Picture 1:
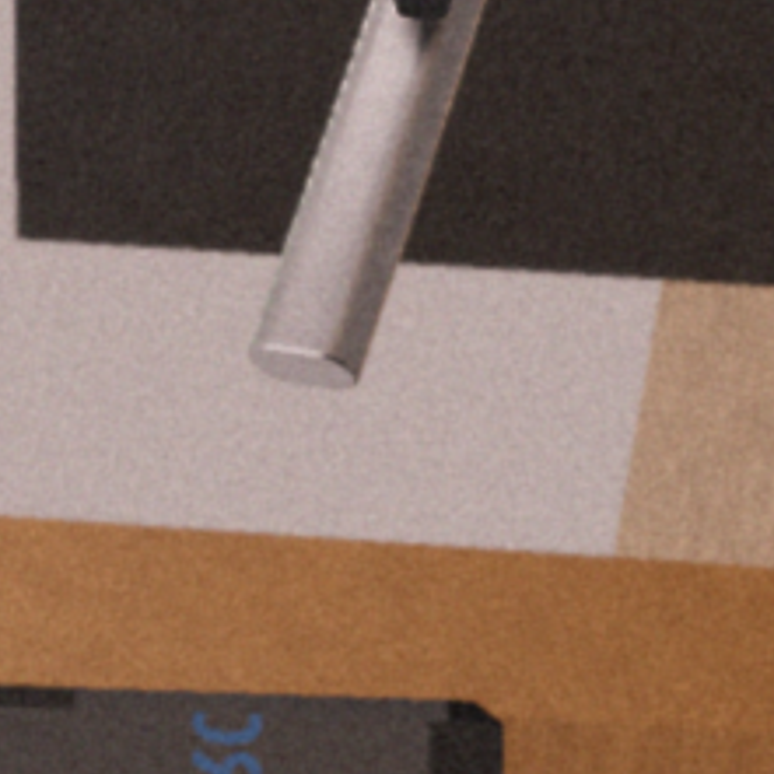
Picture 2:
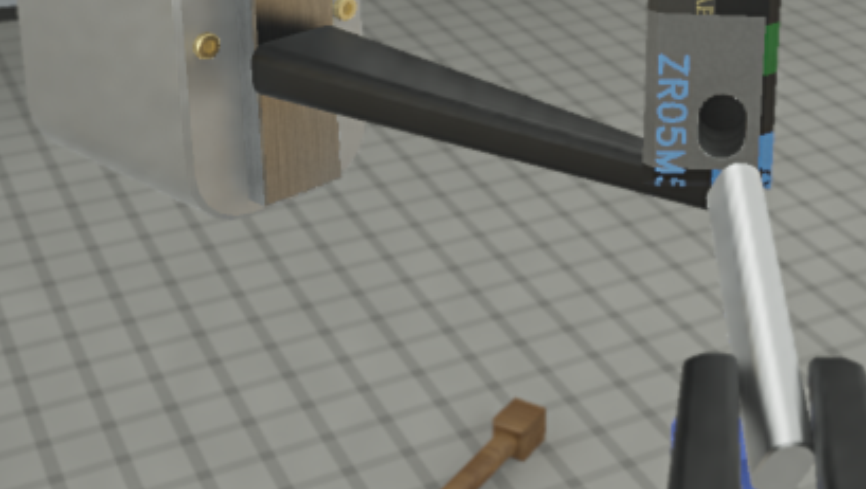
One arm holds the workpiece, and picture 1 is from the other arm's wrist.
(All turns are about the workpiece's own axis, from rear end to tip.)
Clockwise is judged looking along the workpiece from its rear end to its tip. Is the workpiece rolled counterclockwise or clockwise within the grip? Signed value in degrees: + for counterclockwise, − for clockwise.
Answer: -23.6
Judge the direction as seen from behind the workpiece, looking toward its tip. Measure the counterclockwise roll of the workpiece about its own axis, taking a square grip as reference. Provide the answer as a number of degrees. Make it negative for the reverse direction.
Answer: -23.6
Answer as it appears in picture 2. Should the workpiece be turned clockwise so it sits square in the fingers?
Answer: No
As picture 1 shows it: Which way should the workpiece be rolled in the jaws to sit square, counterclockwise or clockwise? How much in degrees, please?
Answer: Clockwise, 23.6°
